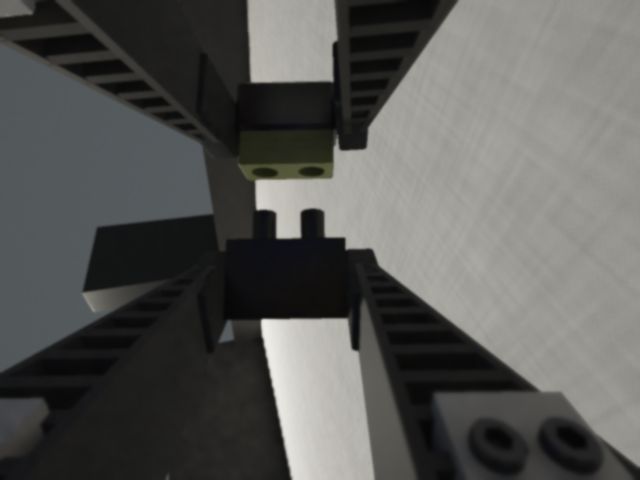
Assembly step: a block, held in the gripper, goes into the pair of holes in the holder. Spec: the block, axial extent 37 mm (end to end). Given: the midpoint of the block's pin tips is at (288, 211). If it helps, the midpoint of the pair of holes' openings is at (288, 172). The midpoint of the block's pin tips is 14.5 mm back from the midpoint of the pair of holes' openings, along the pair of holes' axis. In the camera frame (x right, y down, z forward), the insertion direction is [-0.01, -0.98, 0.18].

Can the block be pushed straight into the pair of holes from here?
Yes. It's lined up and straight, so slide it straight in.

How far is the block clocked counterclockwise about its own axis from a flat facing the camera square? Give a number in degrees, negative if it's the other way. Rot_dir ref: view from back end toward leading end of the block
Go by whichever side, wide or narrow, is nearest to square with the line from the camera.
6

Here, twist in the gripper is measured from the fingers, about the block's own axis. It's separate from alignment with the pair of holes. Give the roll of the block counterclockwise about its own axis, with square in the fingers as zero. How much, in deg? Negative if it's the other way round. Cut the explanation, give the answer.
0
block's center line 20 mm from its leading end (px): (288, 268)
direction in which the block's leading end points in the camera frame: [-0.02, -0.98, 0.18]
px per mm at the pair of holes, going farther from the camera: 1.0
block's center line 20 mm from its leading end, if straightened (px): (288, 268)
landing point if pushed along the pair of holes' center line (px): (288, 172)
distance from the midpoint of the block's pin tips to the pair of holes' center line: 0.1 mm
